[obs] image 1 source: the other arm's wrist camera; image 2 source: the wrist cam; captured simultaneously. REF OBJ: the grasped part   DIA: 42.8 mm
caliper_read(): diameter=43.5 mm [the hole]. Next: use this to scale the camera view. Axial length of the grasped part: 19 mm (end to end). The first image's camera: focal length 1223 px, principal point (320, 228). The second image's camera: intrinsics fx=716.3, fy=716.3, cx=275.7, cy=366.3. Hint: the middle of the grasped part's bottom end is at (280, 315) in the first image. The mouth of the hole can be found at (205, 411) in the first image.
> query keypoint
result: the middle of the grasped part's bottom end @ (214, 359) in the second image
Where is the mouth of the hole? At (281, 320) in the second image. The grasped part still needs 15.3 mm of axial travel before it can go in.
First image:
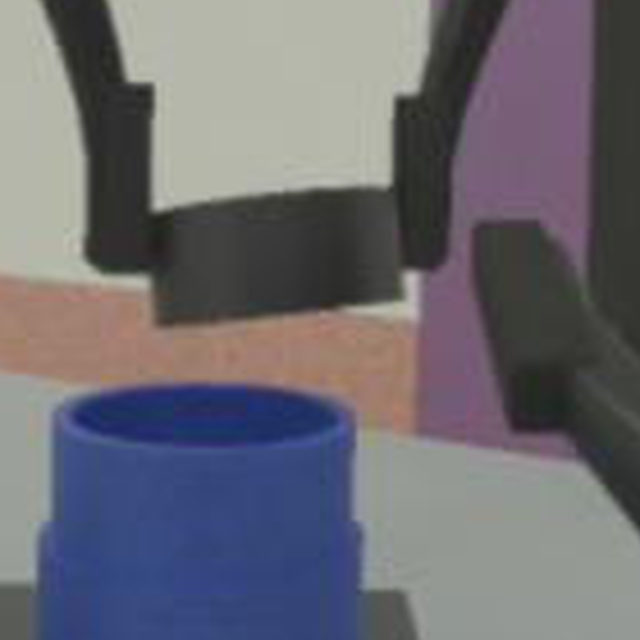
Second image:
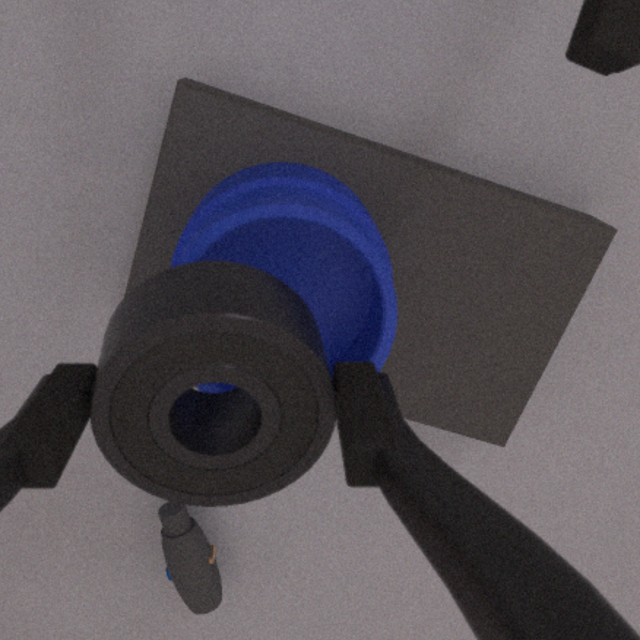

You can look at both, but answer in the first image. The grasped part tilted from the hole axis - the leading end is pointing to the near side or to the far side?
Near side

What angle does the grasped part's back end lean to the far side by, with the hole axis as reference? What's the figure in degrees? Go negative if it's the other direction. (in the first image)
9

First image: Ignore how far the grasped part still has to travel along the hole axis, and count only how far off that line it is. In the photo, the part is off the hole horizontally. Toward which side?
The right side

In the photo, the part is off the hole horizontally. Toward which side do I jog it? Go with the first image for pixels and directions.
The left side

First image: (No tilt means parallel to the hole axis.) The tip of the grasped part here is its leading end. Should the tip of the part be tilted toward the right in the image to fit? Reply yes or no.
no

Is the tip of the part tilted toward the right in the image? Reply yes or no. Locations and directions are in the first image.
yes

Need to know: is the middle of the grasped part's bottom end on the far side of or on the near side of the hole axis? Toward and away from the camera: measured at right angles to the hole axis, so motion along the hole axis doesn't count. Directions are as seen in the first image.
Far side

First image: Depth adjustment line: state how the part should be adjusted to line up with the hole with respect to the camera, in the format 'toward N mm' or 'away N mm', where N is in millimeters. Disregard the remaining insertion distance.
toward 6 mm
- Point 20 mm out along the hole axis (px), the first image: (208, 290)
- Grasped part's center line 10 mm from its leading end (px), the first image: (274, 256)
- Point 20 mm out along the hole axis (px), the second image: (282, 357)
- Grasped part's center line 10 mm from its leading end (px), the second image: (214, 390)
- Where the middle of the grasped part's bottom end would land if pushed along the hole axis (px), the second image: (219, 331)
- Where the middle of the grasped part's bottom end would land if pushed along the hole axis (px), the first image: (278, 404)

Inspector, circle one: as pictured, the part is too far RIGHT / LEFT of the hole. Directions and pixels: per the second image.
Left

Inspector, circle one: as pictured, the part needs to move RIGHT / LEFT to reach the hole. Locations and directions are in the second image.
Right
